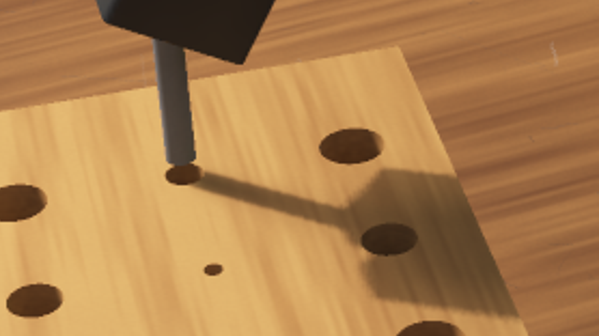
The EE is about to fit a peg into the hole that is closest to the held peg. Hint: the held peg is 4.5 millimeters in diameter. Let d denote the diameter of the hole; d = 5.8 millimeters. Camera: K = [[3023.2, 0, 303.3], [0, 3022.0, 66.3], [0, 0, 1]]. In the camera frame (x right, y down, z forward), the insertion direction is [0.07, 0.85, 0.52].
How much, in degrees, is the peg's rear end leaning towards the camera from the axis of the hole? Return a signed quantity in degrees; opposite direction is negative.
-2
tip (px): (180, 157)
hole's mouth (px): (184, 174)
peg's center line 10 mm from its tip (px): (174, 98)
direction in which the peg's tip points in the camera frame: [0.08, 0.87, 0.49]
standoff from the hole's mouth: 2.9 mm
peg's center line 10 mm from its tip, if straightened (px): (174, 100)
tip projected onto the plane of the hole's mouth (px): (182, 174)
